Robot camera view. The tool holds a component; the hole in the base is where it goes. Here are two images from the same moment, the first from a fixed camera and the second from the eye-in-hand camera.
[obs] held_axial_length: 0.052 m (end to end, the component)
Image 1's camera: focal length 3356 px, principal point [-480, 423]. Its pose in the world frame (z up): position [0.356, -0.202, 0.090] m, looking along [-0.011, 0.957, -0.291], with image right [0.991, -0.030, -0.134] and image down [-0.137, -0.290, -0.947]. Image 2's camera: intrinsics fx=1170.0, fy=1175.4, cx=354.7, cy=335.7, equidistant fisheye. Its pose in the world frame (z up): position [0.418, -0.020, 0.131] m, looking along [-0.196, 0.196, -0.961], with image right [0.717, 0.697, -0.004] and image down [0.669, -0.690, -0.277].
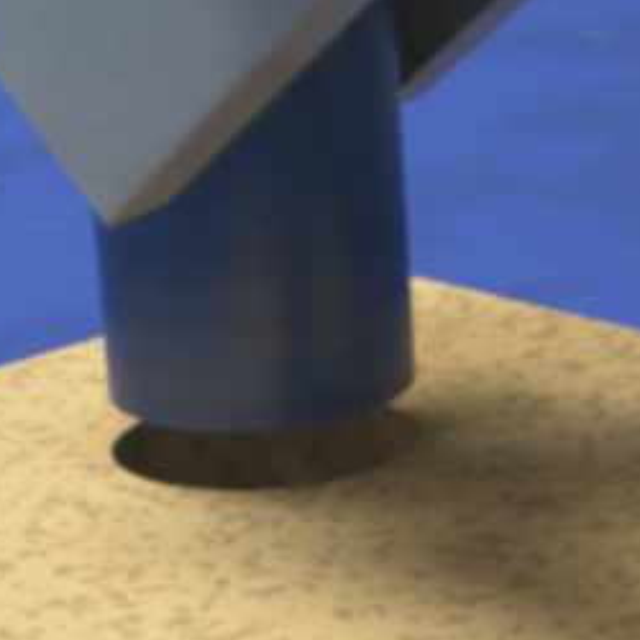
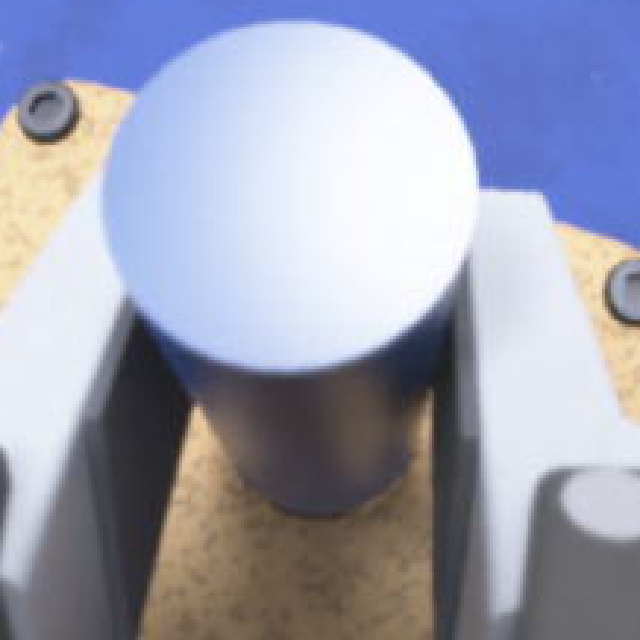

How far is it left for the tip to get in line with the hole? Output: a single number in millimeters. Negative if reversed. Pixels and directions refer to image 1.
0.0

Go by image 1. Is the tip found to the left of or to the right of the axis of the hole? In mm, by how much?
0.0 mm

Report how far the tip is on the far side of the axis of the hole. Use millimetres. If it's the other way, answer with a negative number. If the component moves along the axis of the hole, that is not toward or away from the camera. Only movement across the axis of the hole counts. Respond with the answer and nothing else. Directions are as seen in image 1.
0.0

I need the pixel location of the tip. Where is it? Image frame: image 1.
[260, 382]

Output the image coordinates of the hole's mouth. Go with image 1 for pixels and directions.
[264, 440]

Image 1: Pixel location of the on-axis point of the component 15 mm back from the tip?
[243, 144]

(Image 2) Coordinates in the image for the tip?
[320, 414]

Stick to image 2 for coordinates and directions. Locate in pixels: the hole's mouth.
[322, 422]

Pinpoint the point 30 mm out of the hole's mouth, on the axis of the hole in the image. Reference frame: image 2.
[308, 333]

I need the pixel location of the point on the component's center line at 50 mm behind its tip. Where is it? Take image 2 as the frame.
[288, 202]

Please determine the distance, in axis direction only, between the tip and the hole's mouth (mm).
3.7 mm

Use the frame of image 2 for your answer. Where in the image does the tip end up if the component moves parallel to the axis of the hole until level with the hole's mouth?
[321, 422]

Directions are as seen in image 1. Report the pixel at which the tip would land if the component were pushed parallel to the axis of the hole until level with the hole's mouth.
[264, 440]
